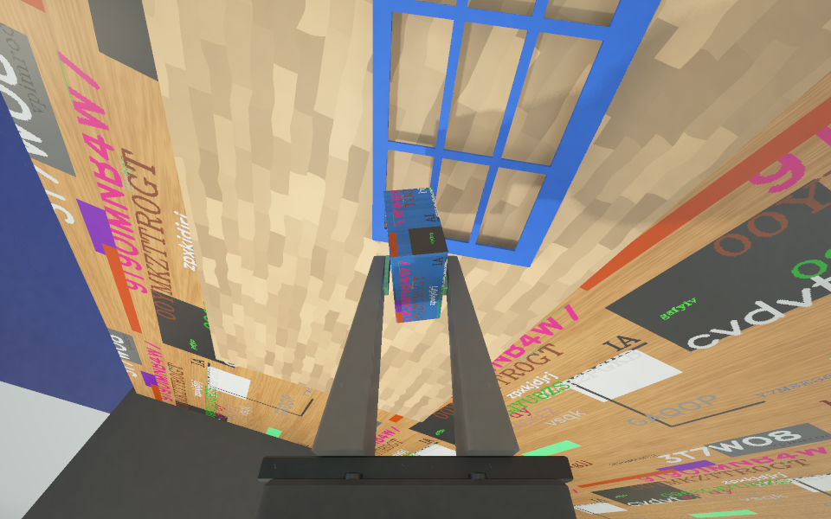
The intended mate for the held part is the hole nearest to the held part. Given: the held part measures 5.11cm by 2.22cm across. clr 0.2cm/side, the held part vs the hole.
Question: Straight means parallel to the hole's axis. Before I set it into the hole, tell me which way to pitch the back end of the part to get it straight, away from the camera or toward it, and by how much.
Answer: Toward the camera by 4°
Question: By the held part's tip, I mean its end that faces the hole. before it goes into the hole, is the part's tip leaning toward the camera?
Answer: yes
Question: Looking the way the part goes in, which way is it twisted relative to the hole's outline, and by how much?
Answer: Counterclockwise, 5°
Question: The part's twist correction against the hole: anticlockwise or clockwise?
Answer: The twist correction is clockwise.
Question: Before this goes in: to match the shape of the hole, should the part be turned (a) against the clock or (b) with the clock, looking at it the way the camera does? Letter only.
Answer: b
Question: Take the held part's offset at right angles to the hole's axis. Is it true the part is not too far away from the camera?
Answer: Yes
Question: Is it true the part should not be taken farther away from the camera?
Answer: No
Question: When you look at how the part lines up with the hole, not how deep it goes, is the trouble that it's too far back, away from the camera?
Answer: No
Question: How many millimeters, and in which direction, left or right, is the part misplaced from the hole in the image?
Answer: 6 mm, right
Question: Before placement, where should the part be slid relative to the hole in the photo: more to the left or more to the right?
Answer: It should be slid more to the left.
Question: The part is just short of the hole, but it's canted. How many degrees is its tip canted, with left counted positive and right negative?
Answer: +18°
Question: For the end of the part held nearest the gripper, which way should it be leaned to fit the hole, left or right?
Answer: left
